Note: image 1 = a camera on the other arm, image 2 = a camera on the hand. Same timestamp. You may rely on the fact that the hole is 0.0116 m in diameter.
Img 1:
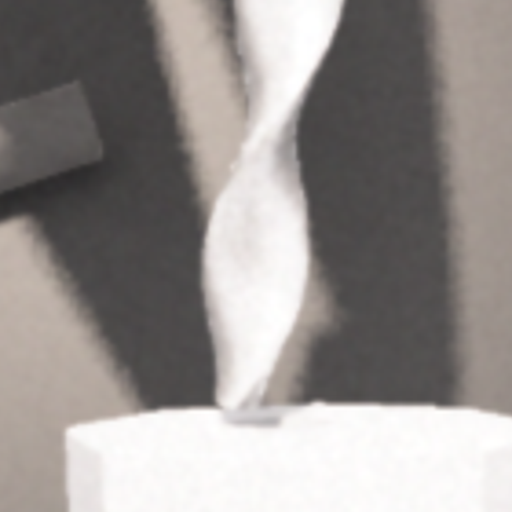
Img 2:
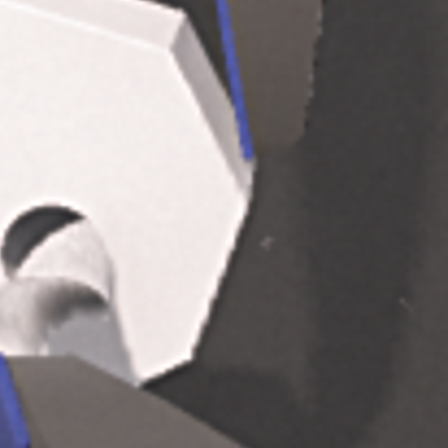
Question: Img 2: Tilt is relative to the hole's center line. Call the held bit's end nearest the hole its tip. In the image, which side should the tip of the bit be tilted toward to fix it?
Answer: Left
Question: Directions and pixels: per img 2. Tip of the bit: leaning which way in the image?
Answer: Right
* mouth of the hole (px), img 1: (278, 423)
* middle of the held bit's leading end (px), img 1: (238, 400)
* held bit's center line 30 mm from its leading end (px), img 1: (274, 102)
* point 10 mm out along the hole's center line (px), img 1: (277, 325)
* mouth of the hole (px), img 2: (51, 255)
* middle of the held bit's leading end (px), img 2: (88, 268)
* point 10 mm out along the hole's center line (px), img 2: (39, 281)
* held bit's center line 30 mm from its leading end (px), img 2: (8, 341)
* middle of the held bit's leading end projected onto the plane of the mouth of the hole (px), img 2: (90, 262)
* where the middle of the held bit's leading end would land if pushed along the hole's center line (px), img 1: (239, 422)
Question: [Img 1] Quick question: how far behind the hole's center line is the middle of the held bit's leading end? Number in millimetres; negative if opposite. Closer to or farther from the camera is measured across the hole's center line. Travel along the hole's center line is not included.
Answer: 1.6
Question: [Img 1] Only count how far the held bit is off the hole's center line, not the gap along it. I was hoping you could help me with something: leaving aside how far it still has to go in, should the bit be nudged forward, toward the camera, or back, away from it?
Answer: forward
